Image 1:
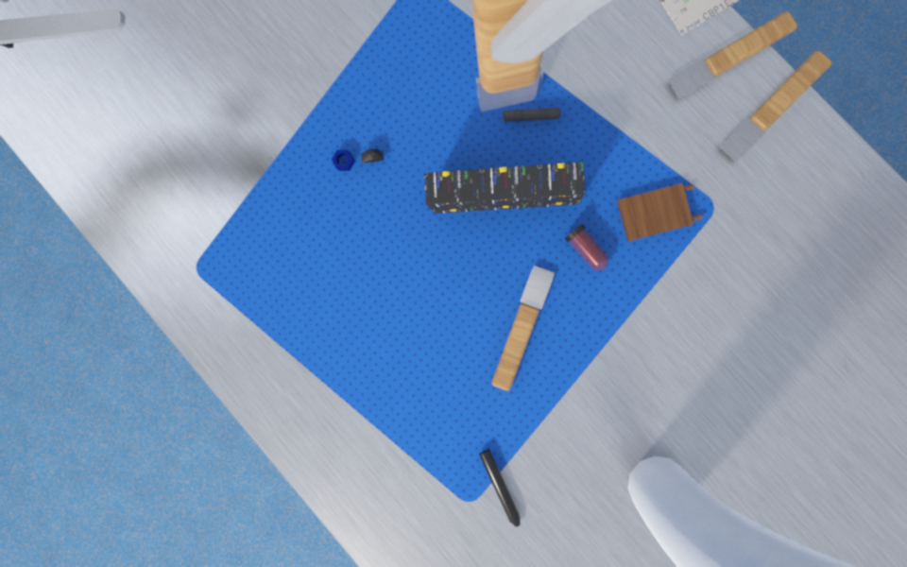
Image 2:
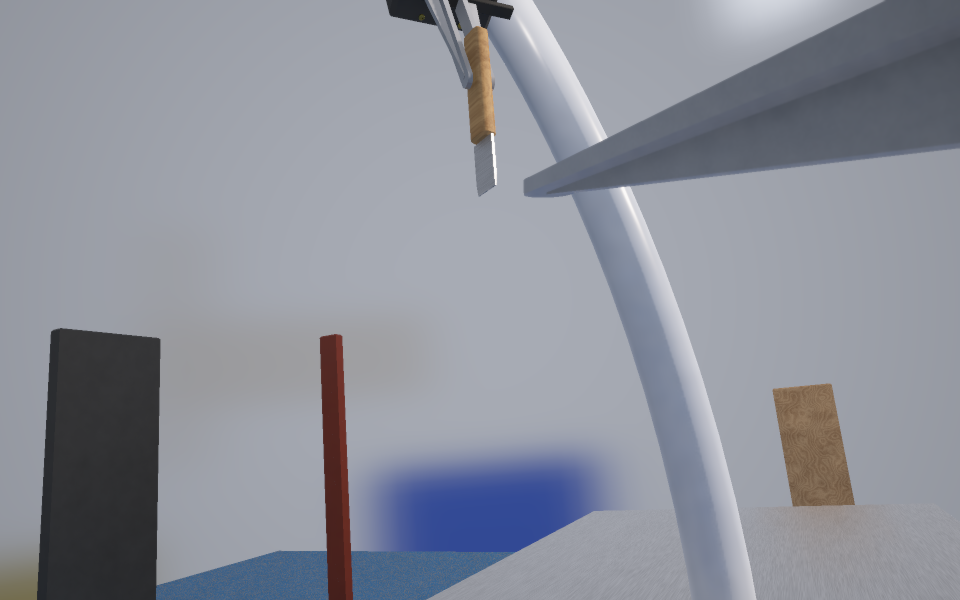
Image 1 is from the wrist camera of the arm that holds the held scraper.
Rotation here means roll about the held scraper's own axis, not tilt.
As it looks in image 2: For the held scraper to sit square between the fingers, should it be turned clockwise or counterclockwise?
counterclockwise
